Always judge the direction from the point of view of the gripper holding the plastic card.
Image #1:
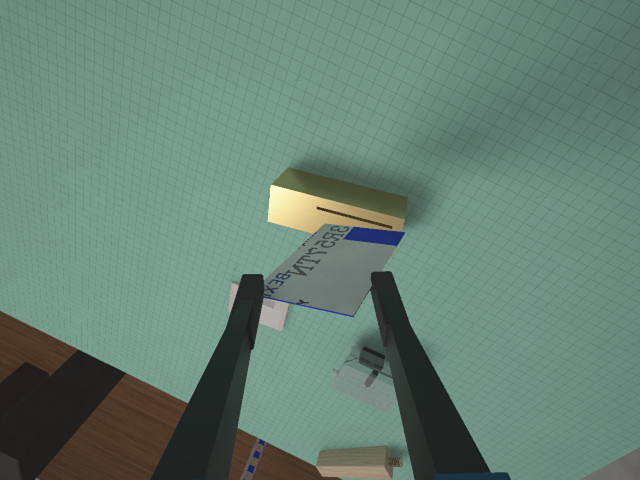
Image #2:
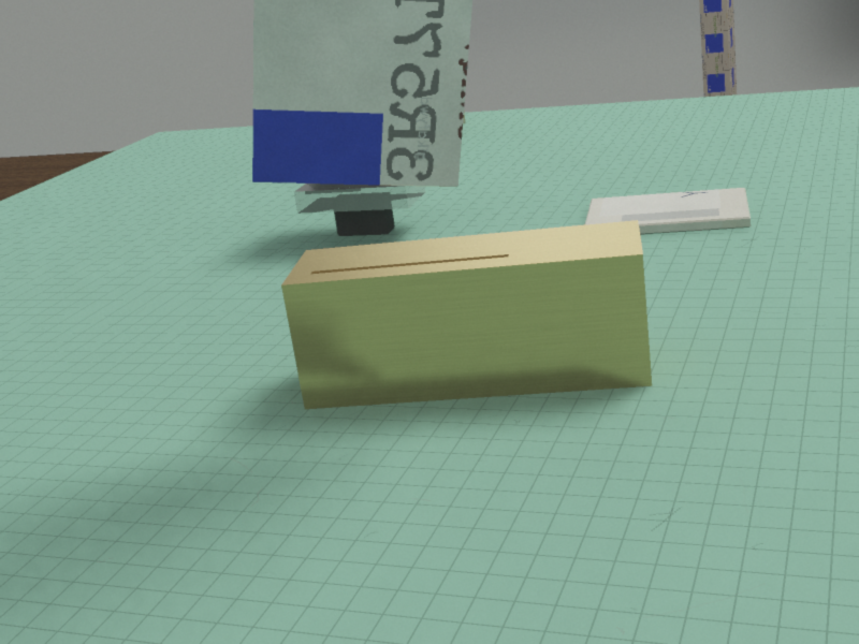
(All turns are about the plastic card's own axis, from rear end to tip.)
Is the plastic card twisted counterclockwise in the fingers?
yes

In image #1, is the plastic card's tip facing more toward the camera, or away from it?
away
